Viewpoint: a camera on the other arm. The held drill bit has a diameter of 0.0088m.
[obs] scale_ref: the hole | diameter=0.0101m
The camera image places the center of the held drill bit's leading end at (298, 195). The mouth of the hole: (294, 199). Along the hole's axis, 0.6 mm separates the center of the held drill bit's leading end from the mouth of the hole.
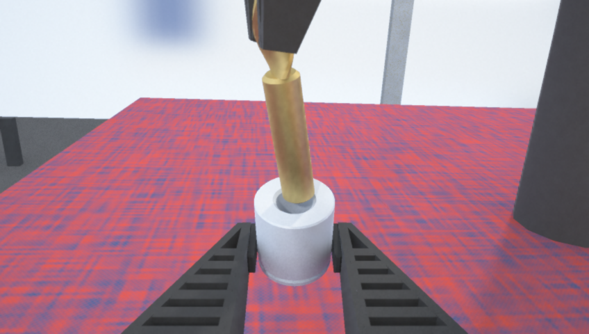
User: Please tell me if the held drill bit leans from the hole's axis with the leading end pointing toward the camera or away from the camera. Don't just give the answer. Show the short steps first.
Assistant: If it were straight, the held drill bit would be seen about 50° from end-on
It's seen about 52° from end-on
Its tail end leans 52 - 50 = 2° away from the camera, so its leading end points toward the camera
=> toward
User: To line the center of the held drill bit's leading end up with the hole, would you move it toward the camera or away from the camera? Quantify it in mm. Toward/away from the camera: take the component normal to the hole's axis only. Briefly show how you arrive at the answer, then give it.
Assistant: Leading end at (298, 195), hole at (294, 199)
Gap along the axis ≈ 0.6 mm
Pushed straight in, it lands at (298, 197)
Its miss has a component of 2.1 px away from the camera
Scale that way ≈ 2.43 px/mm
Offset = 2.1 / 2.43 = 0.9 mm
=> toward, 0.9 mm
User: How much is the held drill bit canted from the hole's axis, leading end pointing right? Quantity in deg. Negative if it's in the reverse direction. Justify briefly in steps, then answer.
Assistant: Leading end at (298, 195)
30 mm back along its center line: (283, 92)
If it were straight, that would be at (299, 94)
The difference has a component of 16.4 px left
At about 4.36 px/mm, that's 16.4 / 4.36 = 3.8 mm
Its tail end leans asin(3.8 / 30) = 7° that way, so its leading end points right
=> 7
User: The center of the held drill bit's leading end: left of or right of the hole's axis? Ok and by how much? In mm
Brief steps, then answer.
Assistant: Leading end at (298, 195), hole at (294, 199)
Gap along the axis ≈ 0.6 mm
Pushed straight in, it lands at (298, 197)
Its miss has a component of 4.4 px right
Scale that way ≈ 3.7 px/mm
Offset = 4.4 / 3.7 = 1.2 mm
=> right, 1.2 mm
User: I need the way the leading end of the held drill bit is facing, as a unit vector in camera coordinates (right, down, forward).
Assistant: [0.13, 0.82, 0.56]
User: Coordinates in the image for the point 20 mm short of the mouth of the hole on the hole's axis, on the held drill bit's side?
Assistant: (294, 136)
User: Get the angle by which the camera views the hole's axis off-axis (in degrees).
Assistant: 49 degrees
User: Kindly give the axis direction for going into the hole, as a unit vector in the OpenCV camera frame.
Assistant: [0.00, 0.80, 0.60]
